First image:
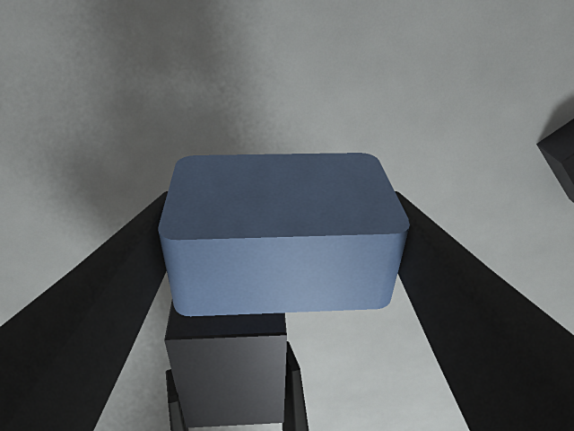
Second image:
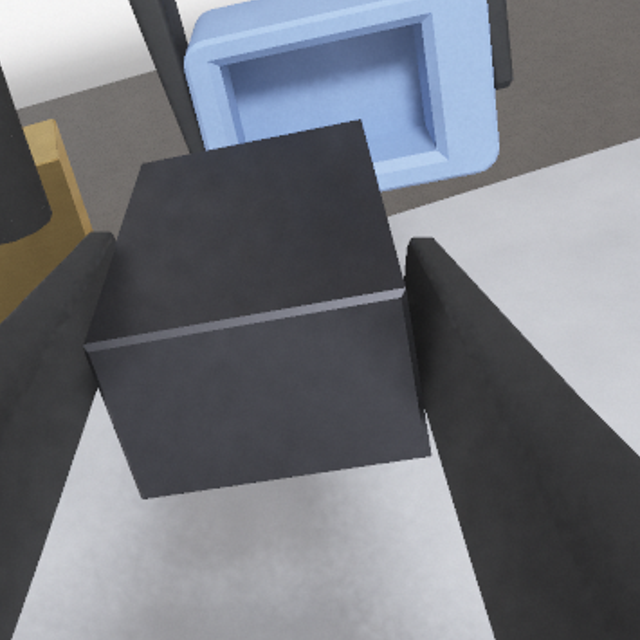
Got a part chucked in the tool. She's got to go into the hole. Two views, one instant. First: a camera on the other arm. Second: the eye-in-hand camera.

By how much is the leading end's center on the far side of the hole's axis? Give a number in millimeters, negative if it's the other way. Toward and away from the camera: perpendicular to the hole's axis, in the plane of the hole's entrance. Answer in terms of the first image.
7
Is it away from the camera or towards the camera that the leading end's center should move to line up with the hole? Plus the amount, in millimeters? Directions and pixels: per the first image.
Towards, 7 mm
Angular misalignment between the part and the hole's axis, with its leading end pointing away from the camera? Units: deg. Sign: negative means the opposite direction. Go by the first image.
0
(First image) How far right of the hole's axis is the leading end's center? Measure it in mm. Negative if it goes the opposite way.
-15
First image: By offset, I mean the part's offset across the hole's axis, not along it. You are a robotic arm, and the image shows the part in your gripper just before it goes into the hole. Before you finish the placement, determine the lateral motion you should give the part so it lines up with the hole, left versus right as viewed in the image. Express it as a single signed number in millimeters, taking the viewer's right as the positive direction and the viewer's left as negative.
+15 mm
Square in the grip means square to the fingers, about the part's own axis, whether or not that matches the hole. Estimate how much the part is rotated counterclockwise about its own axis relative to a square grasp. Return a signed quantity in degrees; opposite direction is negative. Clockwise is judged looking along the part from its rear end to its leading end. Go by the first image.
13
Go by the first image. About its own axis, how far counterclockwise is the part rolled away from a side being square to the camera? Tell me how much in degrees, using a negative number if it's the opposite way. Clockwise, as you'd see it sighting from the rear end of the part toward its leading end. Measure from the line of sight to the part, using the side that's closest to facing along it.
6
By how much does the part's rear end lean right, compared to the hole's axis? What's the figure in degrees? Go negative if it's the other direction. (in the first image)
0
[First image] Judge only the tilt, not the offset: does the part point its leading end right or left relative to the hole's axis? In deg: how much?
0 degrees
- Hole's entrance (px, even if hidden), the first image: (271, 265)
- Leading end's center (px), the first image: (227, 305)
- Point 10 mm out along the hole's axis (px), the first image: (271, 288)
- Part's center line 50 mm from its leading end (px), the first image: (234, 385)
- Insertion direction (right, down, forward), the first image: [0.02, -0.79, -0.61]
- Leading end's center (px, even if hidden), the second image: (265, 206)
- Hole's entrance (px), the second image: (331, 112)
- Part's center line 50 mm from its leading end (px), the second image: (263, 365)
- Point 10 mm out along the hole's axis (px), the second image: (334, 129)
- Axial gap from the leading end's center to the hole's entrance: 25 mm
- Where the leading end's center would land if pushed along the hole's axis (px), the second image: (265, 155)
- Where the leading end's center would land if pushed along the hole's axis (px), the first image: (222, 252)
